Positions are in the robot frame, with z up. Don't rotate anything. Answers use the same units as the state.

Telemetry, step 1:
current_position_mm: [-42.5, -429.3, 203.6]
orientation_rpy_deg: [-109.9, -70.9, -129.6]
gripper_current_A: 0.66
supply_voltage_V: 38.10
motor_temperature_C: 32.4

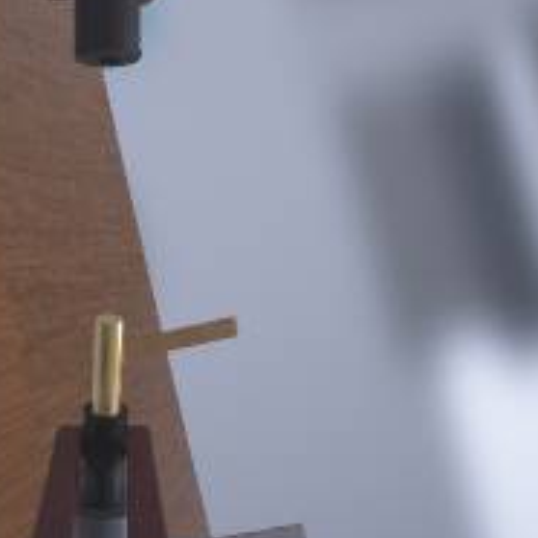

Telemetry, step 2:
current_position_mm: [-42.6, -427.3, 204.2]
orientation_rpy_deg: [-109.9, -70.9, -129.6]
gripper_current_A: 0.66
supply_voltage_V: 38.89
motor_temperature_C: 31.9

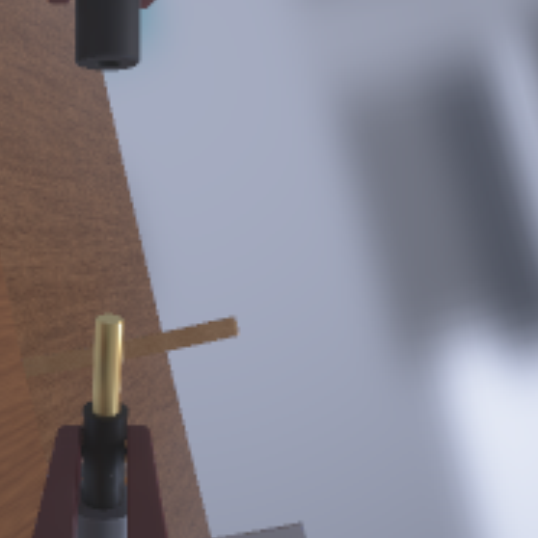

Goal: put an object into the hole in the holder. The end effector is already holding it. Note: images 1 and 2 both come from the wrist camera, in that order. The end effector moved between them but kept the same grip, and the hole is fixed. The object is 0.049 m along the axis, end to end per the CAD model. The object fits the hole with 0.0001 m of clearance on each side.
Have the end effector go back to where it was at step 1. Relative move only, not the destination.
[0.1, -2.0, -0.6]

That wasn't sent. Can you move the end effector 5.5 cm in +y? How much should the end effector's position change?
[0.0, 55.0, 0.0]
